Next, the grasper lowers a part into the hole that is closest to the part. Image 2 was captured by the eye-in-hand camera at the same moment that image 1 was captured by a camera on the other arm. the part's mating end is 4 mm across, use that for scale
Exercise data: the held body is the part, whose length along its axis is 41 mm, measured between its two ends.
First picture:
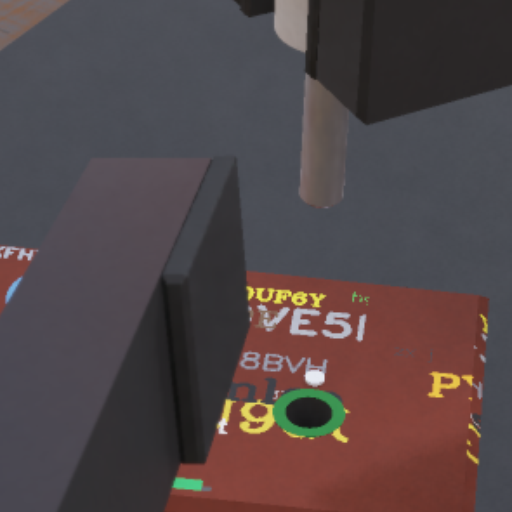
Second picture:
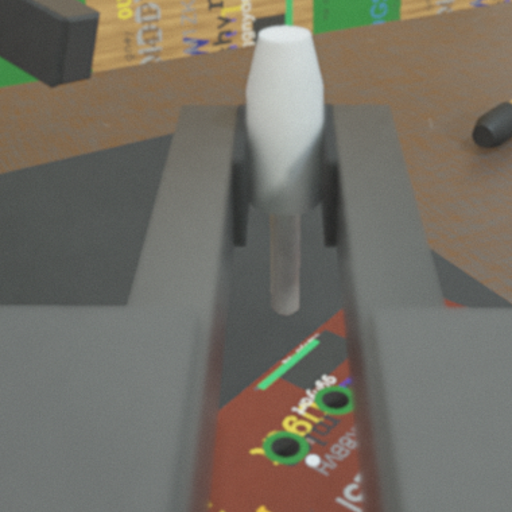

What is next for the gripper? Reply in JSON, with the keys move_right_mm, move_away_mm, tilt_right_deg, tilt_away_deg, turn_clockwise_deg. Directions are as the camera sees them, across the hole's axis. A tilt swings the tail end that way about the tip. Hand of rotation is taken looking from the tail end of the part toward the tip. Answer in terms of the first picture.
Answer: {"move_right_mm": 0.0, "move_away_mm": 0.0, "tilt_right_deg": 0, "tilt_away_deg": 0, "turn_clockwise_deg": 0}
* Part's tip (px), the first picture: (321, 199)
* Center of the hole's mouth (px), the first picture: (308, 412)
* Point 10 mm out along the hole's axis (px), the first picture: (313, 334)
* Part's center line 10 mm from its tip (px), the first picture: (326, 106)
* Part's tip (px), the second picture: (285, 309)
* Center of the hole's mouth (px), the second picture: (285, 447)
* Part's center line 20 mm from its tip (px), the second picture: (285, 184)
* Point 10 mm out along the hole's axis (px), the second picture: (285, 396)
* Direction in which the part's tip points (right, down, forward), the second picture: [0.02, 0.90, 0.44]
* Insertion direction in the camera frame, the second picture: [0.02, 0.90, 0.44]
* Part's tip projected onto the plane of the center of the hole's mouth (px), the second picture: (285, 447)
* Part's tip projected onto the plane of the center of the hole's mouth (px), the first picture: (308, 413)

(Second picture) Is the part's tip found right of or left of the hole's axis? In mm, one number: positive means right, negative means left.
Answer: 0.0

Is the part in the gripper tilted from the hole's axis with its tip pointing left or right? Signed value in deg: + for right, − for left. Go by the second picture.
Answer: 0
